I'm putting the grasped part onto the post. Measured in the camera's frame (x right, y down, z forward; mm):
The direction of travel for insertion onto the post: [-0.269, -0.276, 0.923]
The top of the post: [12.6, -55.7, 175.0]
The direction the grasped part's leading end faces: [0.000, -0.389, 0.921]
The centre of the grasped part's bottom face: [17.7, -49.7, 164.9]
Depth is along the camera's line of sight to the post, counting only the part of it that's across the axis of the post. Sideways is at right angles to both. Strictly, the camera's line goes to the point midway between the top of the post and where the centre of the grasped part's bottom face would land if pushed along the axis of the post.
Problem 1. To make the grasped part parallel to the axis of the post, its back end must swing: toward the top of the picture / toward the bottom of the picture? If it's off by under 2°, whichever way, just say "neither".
up
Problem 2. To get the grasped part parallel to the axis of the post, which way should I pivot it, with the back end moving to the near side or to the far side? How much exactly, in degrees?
far side, 16°
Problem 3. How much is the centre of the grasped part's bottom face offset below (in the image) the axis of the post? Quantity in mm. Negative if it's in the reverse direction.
+3.0
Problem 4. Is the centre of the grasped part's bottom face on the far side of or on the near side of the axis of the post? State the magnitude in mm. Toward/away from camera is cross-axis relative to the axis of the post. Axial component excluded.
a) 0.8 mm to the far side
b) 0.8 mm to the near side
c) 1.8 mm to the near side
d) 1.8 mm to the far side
d
